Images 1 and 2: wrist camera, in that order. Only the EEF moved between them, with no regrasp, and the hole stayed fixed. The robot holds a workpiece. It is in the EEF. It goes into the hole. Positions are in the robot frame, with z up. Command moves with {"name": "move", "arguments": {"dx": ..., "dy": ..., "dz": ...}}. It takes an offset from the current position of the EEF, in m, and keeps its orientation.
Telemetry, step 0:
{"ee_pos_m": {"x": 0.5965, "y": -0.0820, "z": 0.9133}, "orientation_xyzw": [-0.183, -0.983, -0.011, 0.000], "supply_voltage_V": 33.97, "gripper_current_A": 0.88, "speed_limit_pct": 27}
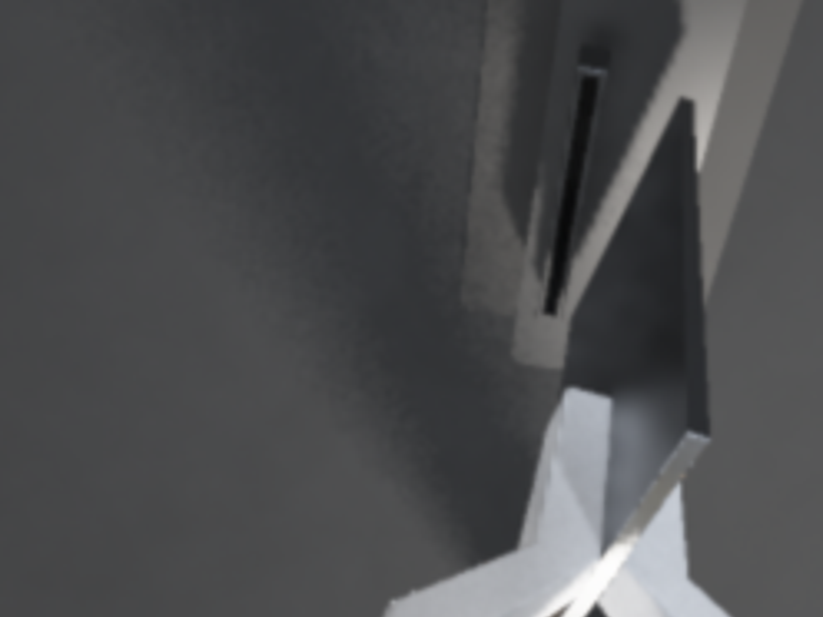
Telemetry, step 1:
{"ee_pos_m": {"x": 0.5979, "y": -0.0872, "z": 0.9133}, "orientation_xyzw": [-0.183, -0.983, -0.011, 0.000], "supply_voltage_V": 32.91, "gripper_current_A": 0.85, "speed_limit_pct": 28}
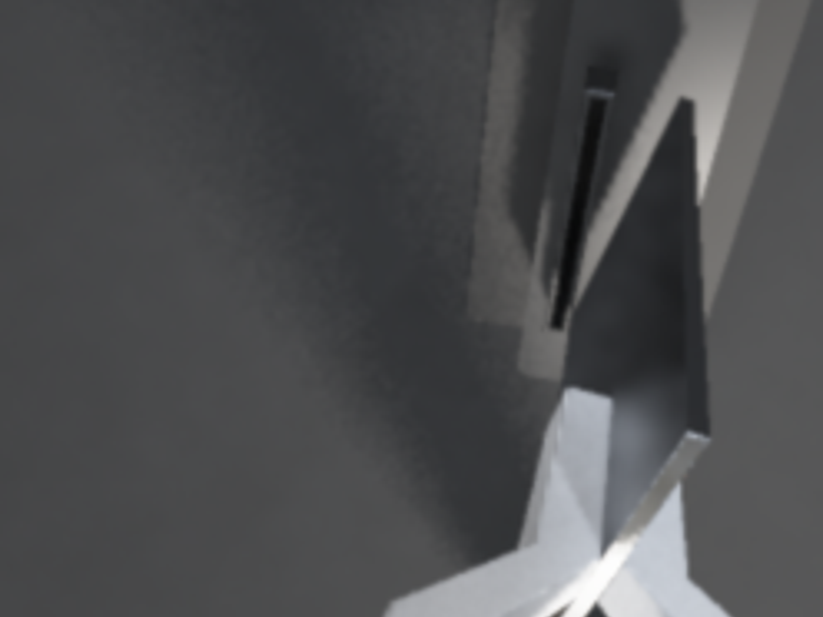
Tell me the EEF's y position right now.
-0.0872 m
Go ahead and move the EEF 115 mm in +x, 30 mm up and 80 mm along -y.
{"name": "move", "arguments": {"dx": 0.1150, "dy": -0.0800, "dz": 0.0300}}
